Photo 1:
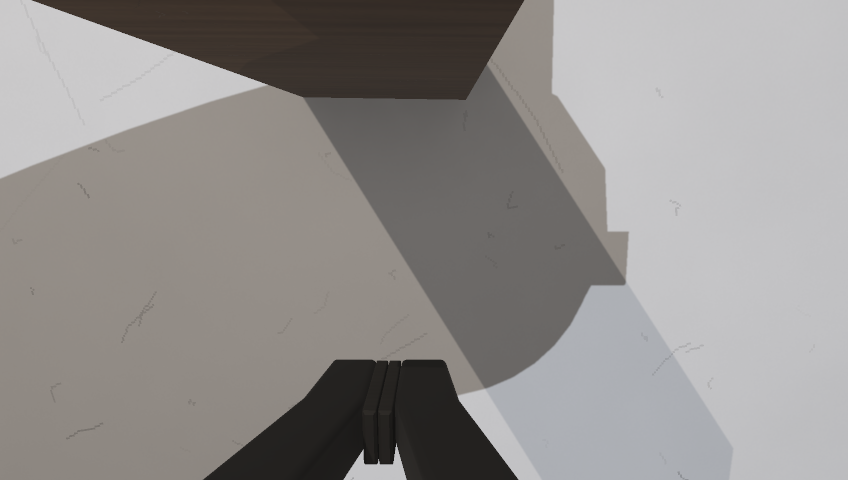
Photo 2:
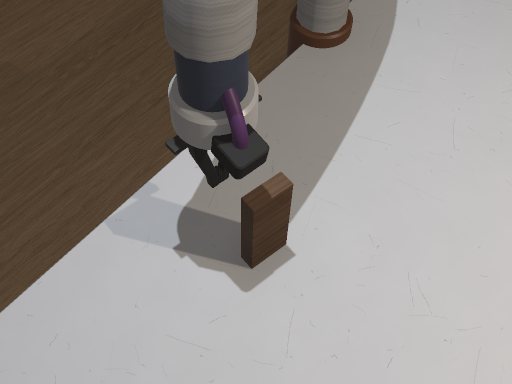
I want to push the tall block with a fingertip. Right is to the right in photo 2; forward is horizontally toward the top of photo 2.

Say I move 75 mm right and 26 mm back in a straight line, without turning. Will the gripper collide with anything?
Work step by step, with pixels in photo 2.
Path of the gripper's tip: [218, 180] to [289, 200]
Height above the table: 67 mm to 67 mm
After 63 mm, a finger hits the tall block at [263, 183].
Answer: Yes
